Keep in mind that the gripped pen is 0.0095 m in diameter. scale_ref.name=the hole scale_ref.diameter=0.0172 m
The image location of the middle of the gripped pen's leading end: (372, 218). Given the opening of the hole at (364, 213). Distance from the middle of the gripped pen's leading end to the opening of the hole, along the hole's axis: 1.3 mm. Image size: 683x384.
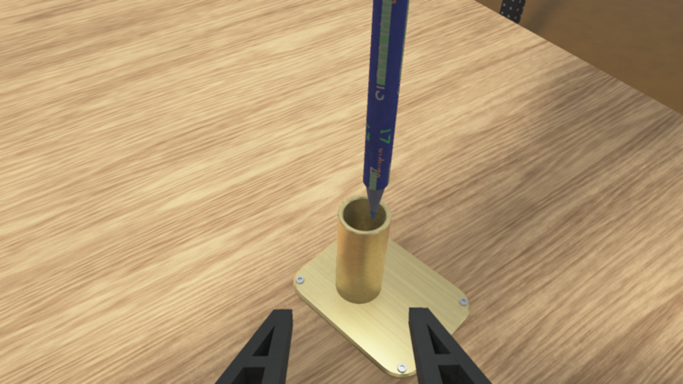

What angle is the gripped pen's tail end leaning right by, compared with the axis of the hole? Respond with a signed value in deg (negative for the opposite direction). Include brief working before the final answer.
Lower end at (372, 218)
50 mm back along its center line: (381, 119)
If it were straight, that would be at (383, 116)
The difference has a component of 1.9 px left
At about 3.14 px/mm, that's 1.9 / 3.14 = 0.6 mm
Its tail end leans asin(0.6 / 50) = 1° that way, so its lower end points right
Answer: -1

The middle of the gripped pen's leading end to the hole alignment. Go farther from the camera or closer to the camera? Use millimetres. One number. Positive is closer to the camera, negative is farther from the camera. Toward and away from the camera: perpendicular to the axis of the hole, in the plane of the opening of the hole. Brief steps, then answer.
Lower end at (372, 218), hole at (364, 213)
Gap along the axis ≈ 1.3 mm
Pushed straight in, it lands at (372, 220)
Its miss has a component of 6.1 px closer to the camera
Scale that way ≈ 1.91 px/mm
Offset = 6.1 / 1.91 = 3.2 mm
Answer: -3.2

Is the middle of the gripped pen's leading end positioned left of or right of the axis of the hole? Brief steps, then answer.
Lower end at (372, 218), hole at (364, 213)
Gap along the axis ≈ 1.3 mm
Pushed straight in, it lands at (372, 220)
Its miss has a component of 8.5 px right
Scale that way ≈ 2.54 px/mm
Offset = 8.5 / 2.54 = 3.3 mm
Answer: Right

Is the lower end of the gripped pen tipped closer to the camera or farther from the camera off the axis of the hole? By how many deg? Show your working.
Lower end at (372, 218)
50 mm back along its center line: (381, 119)
If it were straight, that would be at (383, 116)
The difference has a component of 3.5 px closer to the camera
At about 1.95 px/mm, that's 3.5 / 1.95 = 1.8 mm
Its tail end leans asin(1.8 / 50) = 2° that way, so its lower end points farther from the camera
Answer: Farther, 2°

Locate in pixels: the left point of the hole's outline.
(343, 211)

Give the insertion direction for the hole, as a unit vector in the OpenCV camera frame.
[-0.03, 0.69, 0.72]

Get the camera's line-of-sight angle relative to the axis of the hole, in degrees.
42°

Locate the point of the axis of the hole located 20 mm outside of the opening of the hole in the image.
(367, 177)

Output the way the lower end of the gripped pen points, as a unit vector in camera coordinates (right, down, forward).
[-0.01, 0.66, 0.75]

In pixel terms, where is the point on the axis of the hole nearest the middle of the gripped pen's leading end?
(364, 211)
